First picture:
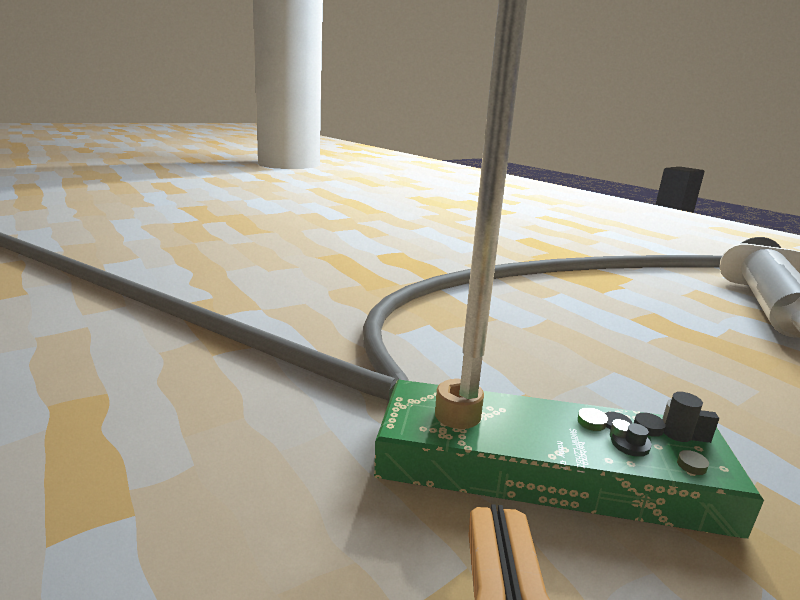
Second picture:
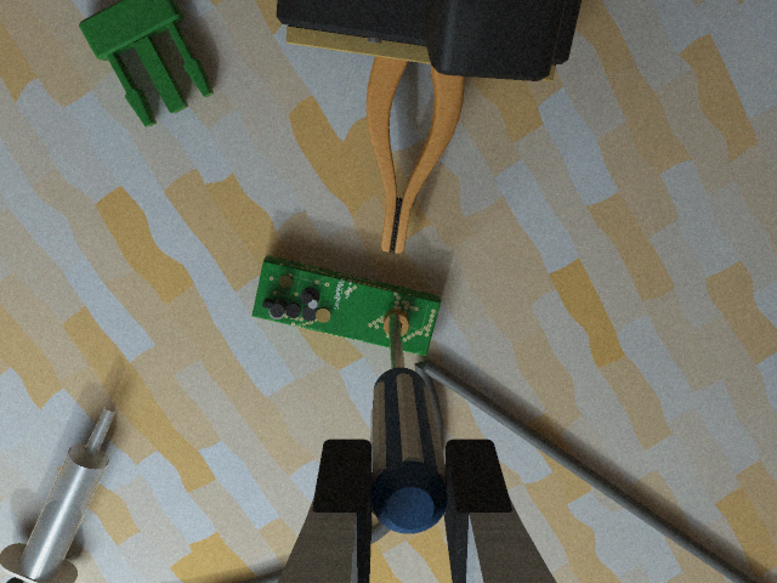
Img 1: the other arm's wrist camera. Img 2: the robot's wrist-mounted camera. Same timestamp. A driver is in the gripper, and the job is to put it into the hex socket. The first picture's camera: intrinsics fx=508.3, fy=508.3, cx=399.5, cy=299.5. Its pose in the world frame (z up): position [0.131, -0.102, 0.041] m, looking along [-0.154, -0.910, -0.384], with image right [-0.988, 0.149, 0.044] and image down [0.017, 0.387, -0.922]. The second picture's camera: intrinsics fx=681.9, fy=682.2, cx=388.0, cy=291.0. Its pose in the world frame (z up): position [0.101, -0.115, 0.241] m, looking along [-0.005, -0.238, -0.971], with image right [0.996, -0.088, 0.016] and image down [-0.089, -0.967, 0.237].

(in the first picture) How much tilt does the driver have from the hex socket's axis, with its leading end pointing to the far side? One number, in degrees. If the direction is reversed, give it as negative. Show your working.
If it were straight, the driver would be seen about 58° from end-on
It's seen about 58° from end-on
Its tail end leans 58 - 58 = 0°
=> 0
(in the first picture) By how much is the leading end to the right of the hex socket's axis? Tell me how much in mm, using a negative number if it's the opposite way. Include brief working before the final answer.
Leading end at (468, 394), hex socket at (460, 390)
Gap along the axis ≈ 1.1 mm
Pushed straight in, it lands at (468, 398)
Its miss has a component of 8.5 px right
Scale that way ≈ 4.73 px/mm
Offset = 8.5 / 4.73 = 1.8 mm
=> 1.8
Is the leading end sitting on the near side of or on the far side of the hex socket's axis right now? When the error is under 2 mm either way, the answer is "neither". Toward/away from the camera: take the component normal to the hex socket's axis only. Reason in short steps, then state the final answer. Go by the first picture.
The first picture: leading end at (468, 394), hex socket at (460, 390)
The second picture: leading end at (393, 318), hex socket at (396, 325)
Let g be the gap along the axis, d the offset away from the first picture's camera, and s the offset to the right in the first picture
s ≈ 1.8 mm
In the first picture it looks -0.7 mm out along the axis: 0.85 g + 0.53 d - 0.01 s = -0.7
In the second picture it looks -3.0 mm out along the axis: 0.29 g + 0.91 d - 0.31 s = -3.0
Solving: g = 1.1 mm, d = -3.0 mm
=> Near side
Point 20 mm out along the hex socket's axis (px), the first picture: (469, 305)
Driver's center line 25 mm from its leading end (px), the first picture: (481, 283)
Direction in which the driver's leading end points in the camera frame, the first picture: [-0.04, 0.92, 0.38]
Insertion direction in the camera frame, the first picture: [-0.04, 0.92, 0.38]
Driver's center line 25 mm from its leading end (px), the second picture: (395, 337)
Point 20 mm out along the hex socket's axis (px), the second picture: (397, 341)
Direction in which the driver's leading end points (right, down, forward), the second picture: [-0.02, -0.24, 0.97]
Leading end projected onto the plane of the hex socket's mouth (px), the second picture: (393, 317)
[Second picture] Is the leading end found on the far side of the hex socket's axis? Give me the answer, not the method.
No
